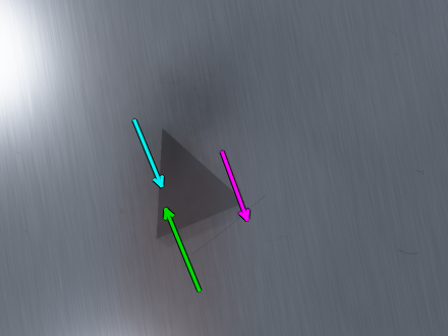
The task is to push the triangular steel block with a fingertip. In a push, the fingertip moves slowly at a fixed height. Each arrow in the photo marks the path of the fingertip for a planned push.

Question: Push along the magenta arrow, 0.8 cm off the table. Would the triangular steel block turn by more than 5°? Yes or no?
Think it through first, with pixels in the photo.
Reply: The push goes from [222, 152] to [246, 219].
In the photo, it goes mostly down.
The center of mass is at [187, 190].
The push's line passes right of the center of mass.
Pushing down, right of the center of mass, turns it clockwise.
Answer: Yes
